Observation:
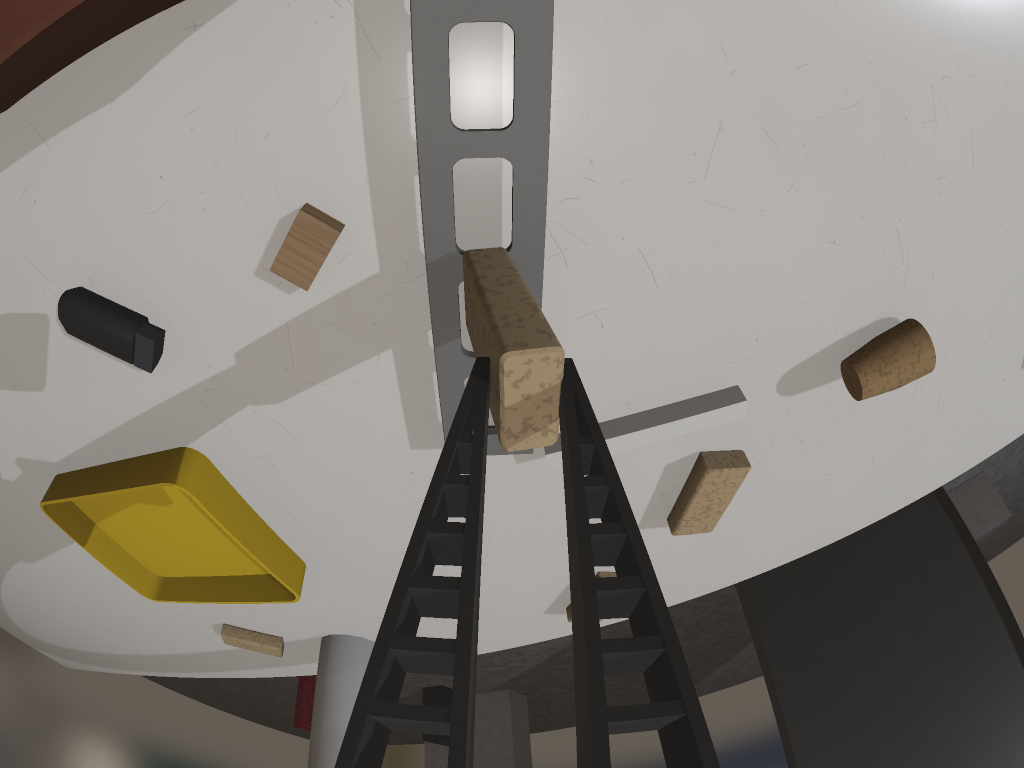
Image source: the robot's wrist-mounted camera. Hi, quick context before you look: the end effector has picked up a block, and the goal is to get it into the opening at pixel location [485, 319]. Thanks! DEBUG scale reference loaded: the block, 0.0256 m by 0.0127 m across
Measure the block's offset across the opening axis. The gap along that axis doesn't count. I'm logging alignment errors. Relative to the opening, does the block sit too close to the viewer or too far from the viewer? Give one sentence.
It sits too close to the viewer.

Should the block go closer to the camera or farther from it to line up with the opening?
Farther

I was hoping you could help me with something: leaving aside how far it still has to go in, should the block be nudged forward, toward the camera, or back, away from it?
back

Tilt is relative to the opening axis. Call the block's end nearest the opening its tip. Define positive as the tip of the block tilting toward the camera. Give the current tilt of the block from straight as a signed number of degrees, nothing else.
-3

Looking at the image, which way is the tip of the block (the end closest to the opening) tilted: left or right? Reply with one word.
left

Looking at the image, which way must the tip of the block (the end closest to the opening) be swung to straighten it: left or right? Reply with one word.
right
